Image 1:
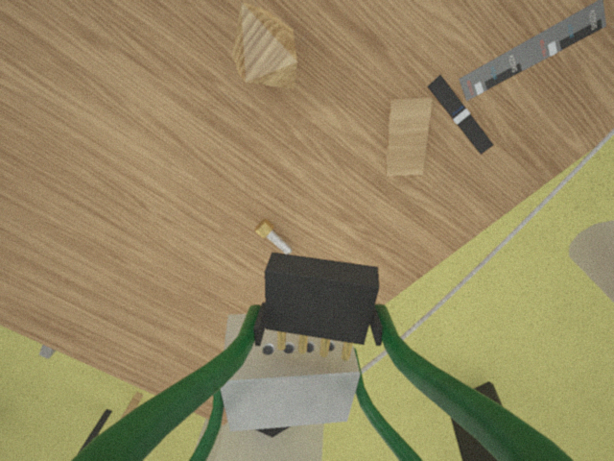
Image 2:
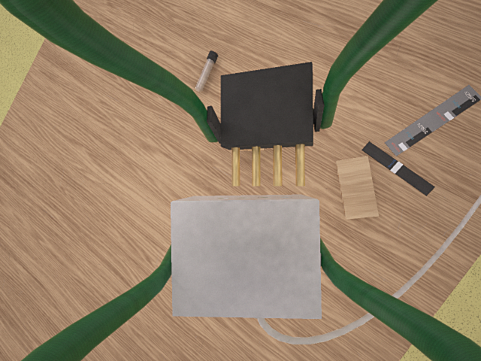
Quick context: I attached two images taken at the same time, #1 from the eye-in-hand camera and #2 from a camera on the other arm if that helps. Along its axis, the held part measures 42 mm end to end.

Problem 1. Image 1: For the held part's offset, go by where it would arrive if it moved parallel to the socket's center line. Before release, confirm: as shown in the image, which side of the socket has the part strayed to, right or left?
Right
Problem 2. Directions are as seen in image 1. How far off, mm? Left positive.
-5.5 mm
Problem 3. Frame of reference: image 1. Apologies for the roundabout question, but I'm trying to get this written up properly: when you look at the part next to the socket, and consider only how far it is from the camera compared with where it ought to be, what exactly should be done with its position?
Move it farther from the camera
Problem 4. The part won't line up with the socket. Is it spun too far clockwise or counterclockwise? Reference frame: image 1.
It's spun 14° too far clockwise.
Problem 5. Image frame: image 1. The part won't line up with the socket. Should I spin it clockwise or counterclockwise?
Spin it 14° counterclockwise.
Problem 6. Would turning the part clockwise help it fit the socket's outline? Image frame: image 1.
No.
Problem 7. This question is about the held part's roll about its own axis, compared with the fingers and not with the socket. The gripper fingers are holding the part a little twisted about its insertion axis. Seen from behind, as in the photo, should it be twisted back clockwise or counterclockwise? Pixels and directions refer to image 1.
Counterclockwise
